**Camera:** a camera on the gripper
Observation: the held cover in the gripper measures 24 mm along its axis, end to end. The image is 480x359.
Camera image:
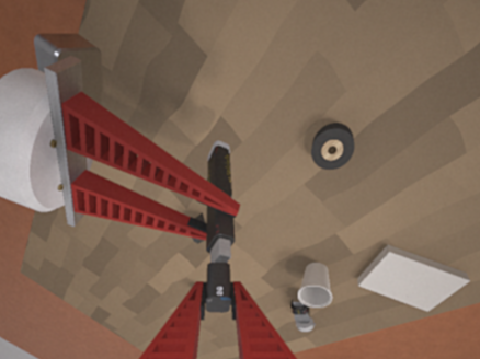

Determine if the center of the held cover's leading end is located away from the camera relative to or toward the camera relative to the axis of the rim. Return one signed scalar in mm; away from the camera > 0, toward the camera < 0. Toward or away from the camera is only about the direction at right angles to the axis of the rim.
-0.2
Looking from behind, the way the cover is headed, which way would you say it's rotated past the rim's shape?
Counterclockwise.
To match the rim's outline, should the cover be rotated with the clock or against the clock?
with
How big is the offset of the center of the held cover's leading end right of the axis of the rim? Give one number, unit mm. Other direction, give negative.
-1.6
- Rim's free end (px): [220, 262]
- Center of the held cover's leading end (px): [218, 271]
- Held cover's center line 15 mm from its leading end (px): [218, 292]
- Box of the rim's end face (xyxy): [210, 253, 231, 269]
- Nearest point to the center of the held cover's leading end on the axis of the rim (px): [220, 271]
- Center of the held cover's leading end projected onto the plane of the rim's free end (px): [218, 261]
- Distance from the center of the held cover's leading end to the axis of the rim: 1.6 mm
